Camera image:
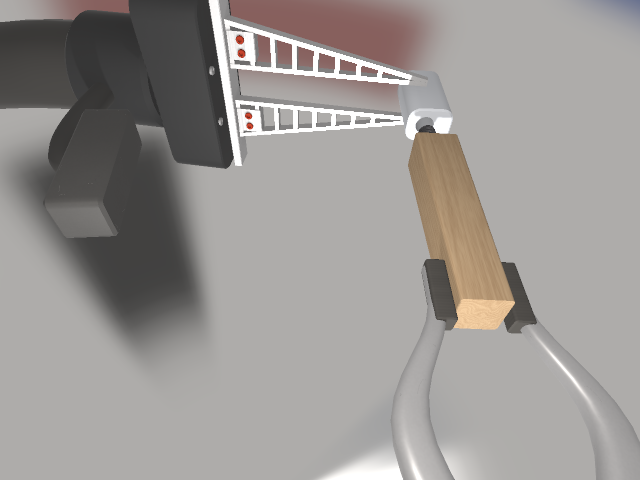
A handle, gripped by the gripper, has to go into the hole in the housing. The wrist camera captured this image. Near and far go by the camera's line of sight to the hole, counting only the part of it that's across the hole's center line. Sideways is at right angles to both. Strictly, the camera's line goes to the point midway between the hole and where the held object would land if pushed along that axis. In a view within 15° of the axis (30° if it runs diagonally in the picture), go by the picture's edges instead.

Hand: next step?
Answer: It's lined up and straight, so guide it straight in.

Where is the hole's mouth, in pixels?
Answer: x=424, y=125

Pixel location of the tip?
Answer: x=426, y=132

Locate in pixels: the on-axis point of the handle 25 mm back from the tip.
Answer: x=433, y=157

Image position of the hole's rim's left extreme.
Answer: x=415, y=128

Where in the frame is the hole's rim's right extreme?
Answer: x=433, y=122

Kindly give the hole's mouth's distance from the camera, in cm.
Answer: 24.9 cm

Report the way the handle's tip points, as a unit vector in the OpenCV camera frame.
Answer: [0.03, -0.73, 0.68]

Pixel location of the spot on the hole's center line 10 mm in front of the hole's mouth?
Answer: x=427, y=134

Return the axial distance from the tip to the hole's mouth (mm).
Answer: 6.9

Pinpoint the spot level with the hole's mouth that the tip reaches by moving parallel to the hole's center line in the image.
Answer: x=424, y=125

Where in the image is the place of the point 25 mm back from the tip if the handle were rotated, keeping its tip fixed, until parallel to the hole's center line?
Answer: x=433, y=158
